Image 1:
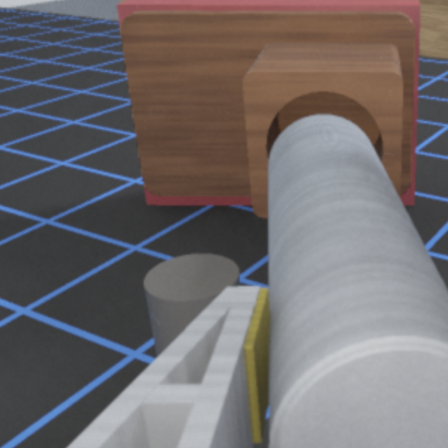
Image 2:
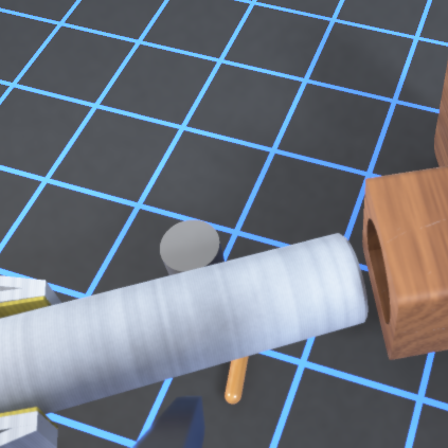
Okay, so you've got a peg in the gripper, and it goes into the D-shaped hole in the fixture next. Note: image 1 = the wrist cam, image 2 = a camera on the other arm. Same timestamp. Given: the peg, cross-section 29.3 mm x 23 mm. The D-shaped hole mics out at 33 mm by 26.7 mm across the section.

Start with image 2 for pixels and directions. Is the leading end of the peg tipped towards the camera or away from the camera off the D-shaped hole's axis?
Away

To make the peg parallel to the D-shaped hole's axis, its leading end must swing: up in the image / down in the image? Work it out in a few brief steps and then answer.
Leading end at (352, 277)
50 mm back along its center line: (193, 321)
If it were straight, that would be at (191, 305)
The difference has a component of 15.8 px down in the image
At about 3.39 px/mm, that's 15.8 / 3.39 = 4.7 mm
Its tail end leans asin(4.7 / 50) = 5° that way, so its leading end points up in the image
=> Down

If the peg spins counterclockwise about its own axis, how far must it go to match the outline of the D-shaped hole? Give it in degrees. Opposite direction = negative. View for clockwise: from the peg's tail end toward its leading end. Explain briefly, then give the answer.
Across its leading end, its midline runs from (349, 249) to (355, 304)
Matched to the D-shaped hole, that would run from (355, 261) to (349, 293)
So it's rolled about 29° counterclockwise
=> -29

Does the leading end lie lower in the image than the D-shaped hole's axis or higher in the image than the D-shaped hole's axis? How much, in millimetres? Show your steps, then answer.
Leading end at (352, 277), D-shaped hole at (378, 270)
Gap along the axis ≈ 8.0 mm
Pushed straight in, it lands at (377, 273)
Its miss has a component of 2.7 px down in the image
Scale that way ≈ 3.24 px/mm
Offset = 2.7 / 3.24 = 0.8 mm
=> 0.8 mm lower

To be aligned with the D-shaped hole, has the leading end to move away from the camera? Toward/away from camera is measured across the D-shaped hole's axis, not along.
No

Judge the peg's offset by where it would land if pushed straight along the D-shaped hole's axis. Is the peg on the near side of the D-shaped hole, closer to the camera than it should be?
No
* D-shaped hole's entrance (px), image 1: (324, 148)
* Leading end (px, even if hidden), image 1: (322, 166)
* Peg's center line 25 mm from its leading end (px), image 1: (330, 196)
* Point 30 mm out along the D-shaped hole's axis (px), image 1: (316, 190)
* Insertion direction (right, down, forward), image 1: [0.00, -0.43, 0.90]
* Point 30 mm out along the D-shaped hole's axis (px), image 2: (282, 287)
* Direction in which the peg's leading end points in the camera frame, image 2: [0.94, -0.22, 0.25]
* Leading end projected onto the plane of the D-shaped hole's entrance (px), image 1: (324, 155)

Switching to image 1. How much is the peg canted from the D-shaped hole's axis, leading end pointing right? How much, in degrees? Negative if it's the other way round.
-7

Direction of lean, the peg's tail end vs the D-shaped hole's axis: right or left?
Right
